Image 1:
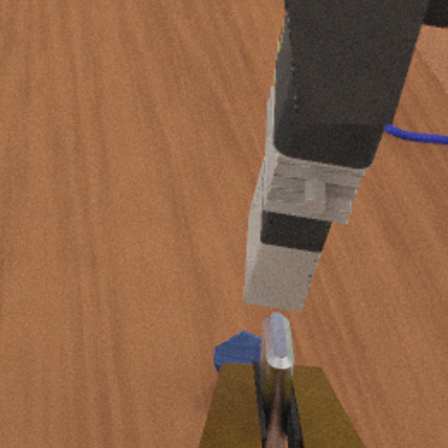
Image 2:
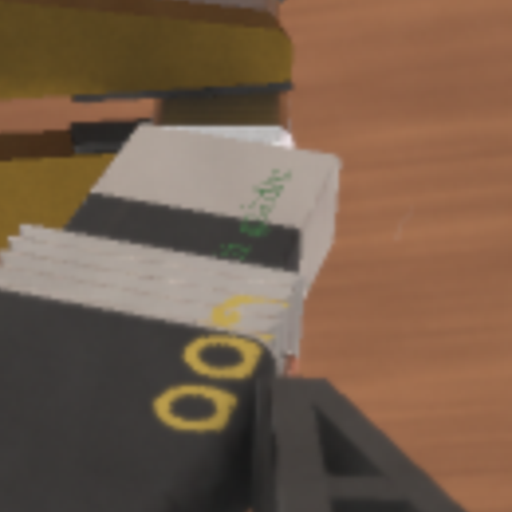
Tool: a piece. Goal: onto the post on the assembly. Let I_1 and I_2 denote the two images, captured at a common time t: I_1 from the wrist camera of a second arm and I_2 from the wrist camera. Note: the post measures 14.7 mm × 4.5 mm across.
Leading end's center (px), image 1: (273, 261)
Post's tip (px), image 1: (278, 334)
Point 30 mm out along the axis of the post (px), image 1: (294, 176)
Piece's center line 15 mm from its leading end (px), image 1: (292, 198)
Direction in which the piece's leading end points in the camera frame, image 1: [-0.16, 0.78, 0.61]
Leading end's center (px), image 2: (236, 183)
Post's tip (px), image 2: (221, 150)
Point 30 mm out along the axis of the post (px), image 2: (221, 274)
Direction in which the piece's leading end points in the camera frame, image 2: [0.31, -0.61, 0.73]
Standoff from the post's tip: 13 mm
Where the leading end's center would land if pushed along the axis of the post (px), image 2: (235, 133)
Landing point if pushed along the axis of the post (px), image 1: (267, 328)
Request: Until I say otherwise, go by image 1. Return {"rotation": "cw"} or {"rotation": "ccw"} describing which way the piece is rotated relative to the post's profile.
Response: {"rotation": "cw"}
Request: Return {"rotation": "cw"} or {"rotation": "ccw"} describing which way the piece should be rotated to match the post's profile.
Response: {"rotation": "ccw"}
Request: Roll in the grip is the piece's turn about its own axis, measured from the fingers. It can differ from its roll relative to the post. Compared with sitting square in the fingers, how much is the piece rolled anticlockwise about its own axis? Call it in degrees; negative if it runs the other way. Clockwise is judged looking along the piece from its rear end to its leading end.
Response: 0
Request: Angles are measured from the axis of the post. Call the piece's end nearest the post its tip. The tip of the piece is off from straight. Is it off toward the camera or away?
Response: away
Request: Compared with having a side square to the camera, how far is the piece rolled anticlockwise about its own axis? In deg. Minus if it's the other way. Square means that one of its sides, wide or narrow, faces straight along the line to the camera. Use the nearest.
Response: +11
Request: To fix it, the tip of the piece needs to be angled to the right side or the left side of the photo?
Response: It needs to be angled to the right side.
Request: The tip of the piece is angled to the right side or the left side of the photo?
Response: It is angled to the left side.
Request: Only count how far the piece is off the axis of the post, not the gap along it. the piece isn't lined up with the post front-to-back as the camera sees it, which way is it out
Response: back, away from the camera
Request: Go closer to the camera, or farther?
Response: Closer.
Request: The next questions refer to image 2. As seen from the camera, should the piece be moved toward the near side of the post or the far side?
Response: far
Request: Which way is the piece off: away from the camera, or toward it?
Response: toward
